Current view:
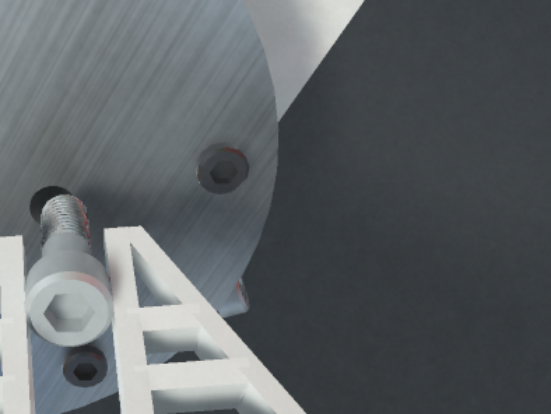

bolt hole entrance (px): (52, 207)
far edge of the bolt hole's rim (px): (54, 227)
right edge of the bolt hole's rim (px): (76, 205)
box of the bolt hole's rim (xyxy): [29, 185, 76, 227]
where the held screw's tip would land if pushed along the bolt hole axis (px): (62, 192)
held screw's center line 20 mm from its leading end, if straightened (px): (72, 302)
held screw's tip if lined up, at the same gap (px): (54, 229)
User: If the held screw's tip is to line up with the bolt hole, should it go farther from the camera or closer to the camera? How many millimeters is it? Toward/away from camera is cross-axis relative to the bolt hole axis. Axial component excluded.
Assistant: farther, 2 mm
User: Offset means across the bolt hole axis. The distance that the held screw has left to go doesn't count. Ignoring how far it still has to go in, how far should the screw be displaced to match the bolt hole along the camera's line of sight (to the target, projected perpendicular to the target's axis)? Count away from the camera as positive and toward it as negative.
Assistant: +2 mm
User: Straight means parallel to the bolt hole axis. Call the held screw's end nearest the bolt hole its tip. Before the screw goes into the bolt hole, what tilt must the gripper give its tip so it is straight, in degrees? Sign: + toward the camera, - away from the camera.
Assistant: +1.8°
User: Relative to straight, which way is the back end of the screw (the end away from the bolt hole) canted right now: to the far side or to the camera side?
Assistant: Camera side
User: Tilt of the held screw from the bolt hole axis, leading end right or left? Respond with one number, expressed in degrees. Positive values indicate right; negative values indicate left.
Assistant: 1.0
